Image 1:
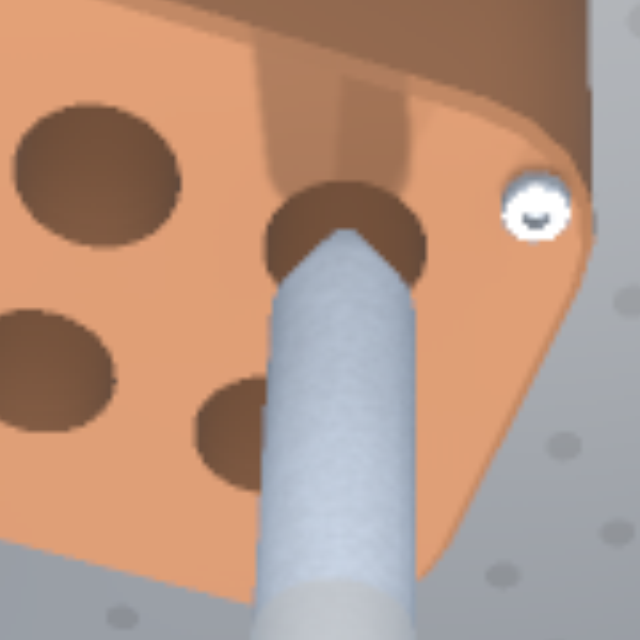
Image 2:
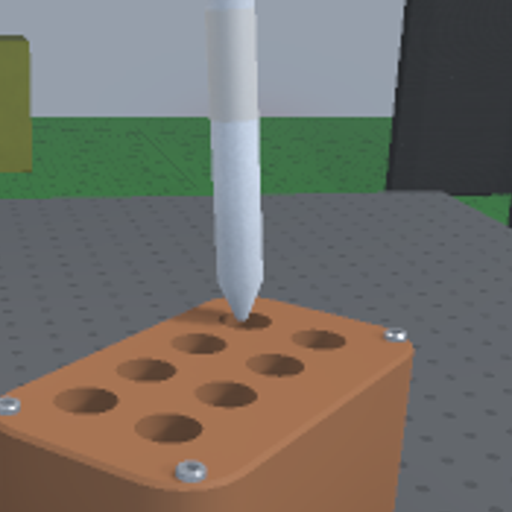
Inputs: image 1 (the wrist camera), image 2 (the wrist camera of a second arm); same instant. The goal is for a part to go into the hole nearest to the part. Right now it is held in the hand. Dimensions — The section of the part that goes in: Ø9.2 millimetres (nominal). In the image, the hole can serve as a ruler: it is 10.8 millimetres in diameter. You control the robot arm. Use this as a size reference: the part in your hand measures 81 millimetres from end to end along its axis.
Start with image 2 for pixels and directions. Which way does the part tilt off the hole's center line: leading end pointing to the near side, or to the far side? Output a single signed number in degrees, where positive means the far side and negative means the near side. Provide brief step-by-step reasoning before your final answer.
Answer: If it were straight, the part would be seen about 70° from end-on
It's seen about 73° from end-on
Its rear end leans 73 - 70 = 3° to the far side, so its leading end points to the near side
=> -3
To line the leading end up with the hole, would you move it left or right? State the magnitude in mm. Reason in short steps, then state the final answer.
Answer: Leading end at (241, 318), hole at (245, 320)
Gap along the axis ≈ 0.3 mm
Pushed straight in, it lands at (241, 320)
Its miss has a component of 3.4 px left
Scale that way ≈ 4.93 px/mm
Offset = 3.4 / 4.93 = 0.7 mm
=> right, 0.7 mm
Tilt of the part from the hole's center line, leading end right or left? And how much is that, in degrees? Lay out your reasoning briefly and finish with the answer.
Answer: Leading end at (241, 318)
50 mm back along its center line: (231, 63)
If it were straight, that would be at (256, 64)
The difference has a component of 24.5 px left
At about 5.37 px/mm, that's 24.5 / 5.37 = 4.6 mm
Its rear end leans asin(4.6 / 50) = 5° that way, so its leading end points right
=> right, 5°
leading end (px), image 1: (345, 244)
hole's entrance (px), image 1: (344, 250)
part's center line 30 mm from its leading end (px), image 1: (336, 533)
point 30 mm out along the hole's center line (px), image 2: (253, 173)
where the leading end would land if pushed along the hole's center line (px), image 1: (345, 241)
